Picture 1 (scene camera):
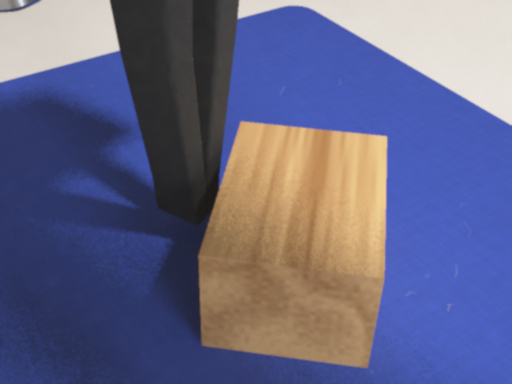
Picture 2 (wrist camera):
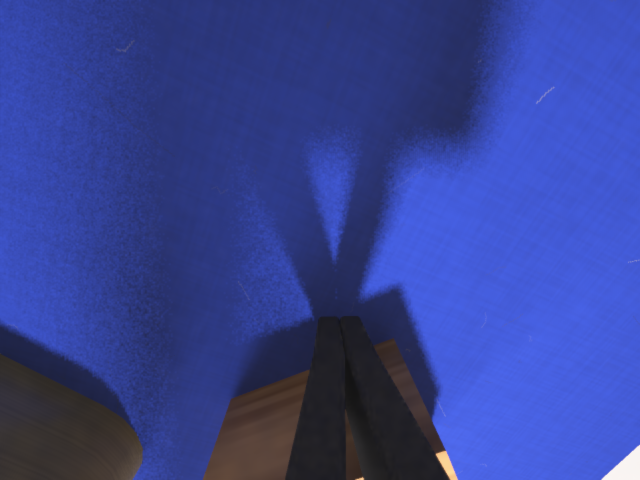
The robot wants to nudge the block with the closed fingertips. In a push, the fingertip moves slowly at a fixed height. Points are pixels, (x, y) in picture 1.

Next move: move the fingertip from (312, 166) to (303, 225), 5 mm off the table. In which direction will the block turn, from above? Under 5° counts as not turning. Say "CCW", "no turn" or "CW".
no turn

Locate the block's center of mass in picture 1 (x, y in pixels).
(299, 235)
